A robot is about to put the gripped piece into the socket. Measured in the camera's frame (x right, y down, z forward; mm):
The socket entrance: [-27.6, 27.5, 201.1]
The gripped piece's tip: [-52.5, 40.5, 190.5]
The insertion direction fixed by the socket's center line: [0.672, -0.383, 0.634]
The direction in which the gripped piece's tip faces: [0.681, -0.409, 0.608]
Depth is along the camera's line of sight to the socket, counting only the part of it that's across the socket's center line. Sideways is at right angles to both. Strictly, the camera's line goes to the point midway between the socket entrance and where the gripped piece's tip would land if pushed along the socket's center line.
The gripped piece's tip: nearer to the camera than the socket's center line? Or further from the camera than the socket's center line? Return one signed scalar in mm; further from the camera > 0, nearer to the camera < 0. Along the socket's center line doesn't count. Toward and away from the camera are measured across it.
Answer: 9.6

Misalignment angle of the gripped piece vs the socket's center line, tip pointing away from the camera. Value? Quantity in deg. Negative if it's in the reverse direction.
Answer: -2

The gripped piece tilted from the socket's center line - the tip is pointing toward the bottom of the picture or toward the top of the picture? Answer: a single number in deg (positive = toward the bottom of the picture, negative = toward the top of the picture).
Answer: -1
